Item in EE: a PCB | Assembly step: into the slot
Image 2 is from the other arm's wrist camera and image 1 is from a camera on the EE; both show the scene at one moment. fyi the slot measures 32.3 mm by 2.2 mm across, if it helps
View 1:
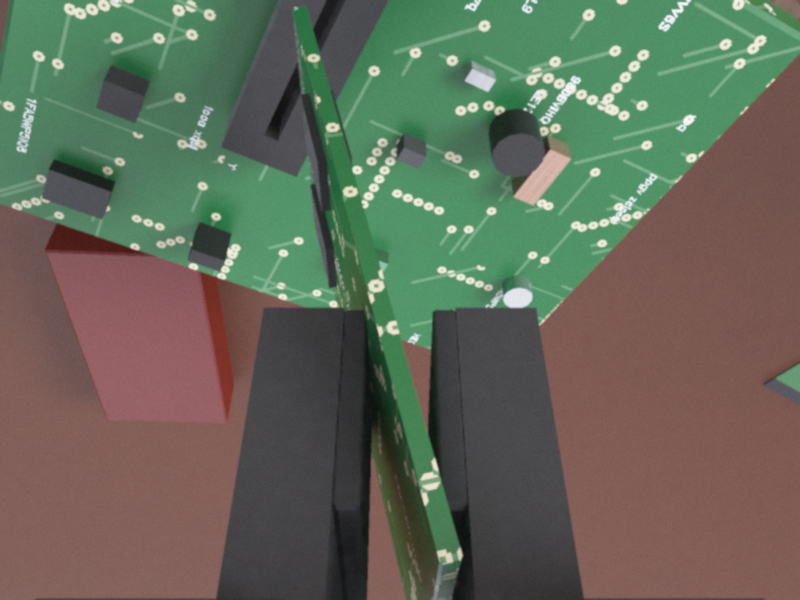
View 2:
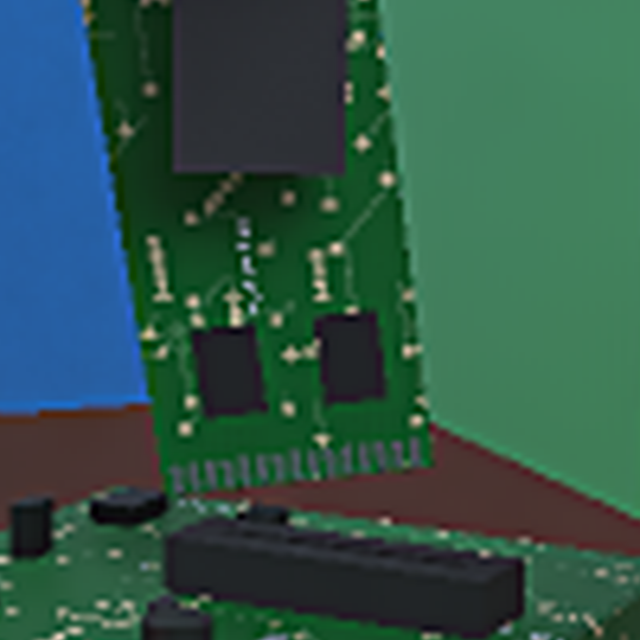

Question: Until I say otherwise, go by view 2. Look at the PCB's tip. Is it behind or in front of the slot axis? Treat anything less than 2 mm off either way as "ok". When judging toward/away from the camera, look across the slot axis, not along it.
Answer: ok
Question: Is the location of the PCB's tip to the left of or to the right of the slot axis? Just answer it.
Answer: left
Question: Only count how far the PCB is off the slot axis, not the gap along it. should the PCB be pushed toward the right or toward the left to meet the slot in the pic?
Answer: toward the right
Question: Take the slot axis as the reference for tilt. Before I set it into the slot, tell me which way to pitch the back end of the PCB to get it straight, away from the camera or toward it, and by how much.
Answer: Away from the camera by 13°
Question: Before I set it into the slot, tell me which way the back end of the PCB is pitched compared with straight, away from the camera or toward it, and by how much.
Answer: Toward the camera by 13°
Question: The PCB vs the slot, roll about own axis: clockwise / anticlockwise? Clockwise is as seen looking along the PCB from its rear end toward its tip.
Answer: anticlockwise
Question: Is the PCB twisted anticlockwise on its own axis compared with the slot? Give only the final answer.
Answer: yes
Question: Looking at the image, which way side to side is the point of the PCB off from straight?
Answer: Right
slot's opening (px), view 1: (314, 46)
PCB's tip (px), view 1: (309, 114)
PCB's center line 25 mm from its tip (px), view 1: (346, 261)
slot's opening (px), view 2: (342, 547)
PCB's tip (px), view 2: (300, 479)
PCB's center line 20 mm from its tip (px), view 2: (277, 324)
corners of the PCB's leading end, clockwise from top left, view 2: (166, 491), (433, 460), (433, 467), (165, 497)
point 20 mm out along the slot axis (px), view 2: (344, 382)
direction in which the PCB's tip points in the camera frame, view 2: [0.09, 0.88, 0.46]
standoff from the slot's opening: 8.2 mm
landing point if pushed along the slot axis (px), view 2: (299, 546)
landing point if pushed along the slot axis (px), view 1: (314, 81)
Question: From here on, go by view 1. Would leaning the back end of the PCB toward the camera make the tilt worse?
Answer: No
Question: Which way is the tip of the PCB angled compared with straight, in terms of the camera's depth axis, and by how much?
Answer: Toward the camera, 5°
